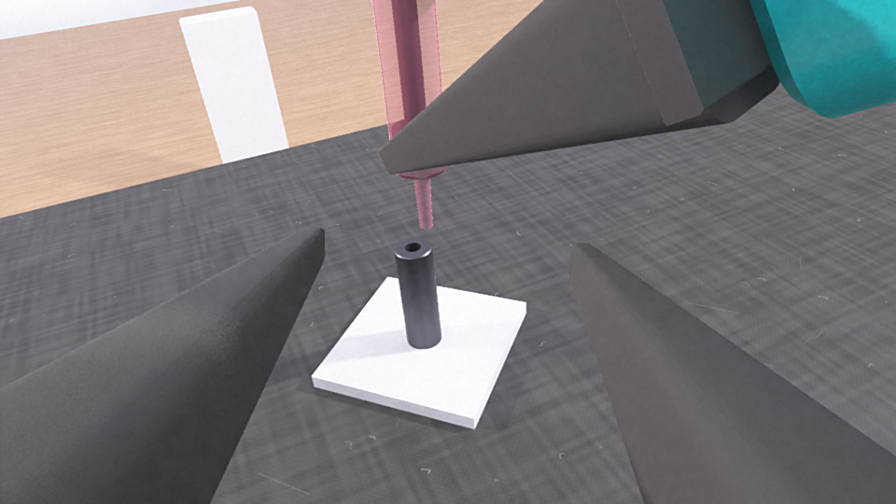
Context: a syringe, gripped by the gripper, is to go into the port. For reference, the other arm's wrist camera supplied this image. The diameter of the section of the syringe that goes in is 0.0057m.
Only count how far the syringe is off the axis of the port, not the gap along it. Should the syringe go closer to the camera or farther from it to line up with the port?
Farther
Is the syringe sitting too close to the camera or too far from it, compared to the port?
Too close
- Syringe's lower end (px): [426, 225]
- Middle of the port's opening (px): [412, 247]
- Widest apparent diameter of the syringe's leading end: 13 px
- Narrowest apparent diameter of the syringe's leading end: 7 px
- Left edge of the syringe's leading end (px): [420, 226]
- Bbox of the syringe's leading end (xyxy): [420, 222, 432, 229]
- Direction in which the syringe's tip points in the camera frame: [0.07, 0.82, 0.56]
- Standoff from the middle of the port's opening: 11.9 mm
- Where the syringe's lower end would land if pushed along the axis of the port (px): [429, 252]
